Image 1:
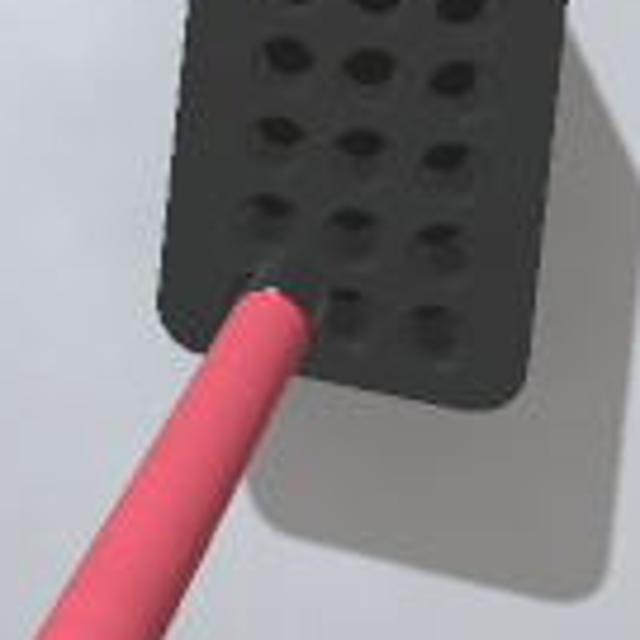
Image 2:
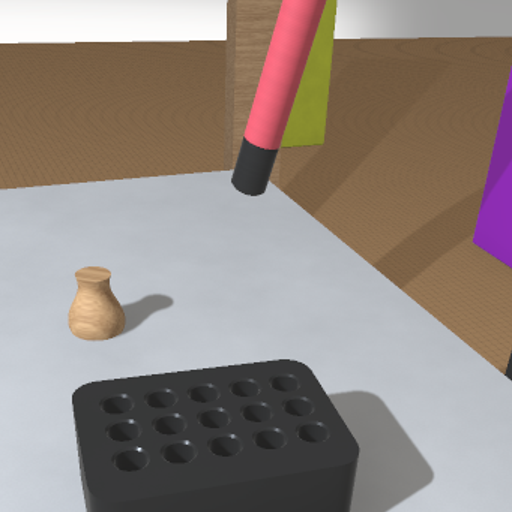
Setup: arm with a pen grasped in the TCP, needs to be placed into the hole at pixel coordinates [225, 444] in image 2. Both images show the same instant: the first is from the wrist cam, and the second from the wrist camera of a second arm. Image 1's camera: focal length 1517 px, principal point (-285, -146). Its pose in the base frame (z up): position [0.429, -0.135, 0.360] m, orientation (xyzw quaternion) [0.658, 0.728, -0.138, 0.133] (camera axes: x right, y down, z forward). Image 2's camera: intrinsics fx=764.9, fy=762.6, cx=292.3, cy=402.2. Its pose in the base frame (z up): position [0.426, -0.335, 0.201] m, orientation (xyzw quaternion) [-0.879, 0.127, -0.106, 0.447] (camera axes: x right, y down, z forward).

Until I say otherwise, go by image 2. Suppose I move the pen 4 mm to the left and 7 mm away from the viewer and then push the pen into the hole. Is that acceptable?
Not yet. That move goes the wrong way. Swing the pen's back end 14° to the left and 6° away from the viewer, pivoting on its leading end. Shift the pen 4 mm to the left and 7 mm toward the viewer. Then slide it straight in.
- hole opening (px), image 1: (277, 146)
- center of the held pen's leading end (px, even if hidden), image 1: (292, 284)
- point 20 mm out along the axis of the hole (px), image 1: (273, 162)
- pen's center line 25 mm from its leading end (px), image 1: (251, 360)
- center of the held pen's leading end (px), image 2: (247, 188)
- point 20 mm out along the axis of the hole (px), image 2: (226, 396)
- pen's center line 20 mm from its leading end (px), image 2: (267, 120)
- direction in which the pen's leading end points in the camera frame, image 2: [-0.31, 0.72, 0.62]
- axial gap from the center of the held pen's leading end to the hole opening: 87 mm
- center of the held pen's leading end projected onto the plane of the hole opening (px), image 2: (237, 432)
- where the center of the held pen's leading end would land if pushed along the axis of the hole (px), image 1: (303, 180)
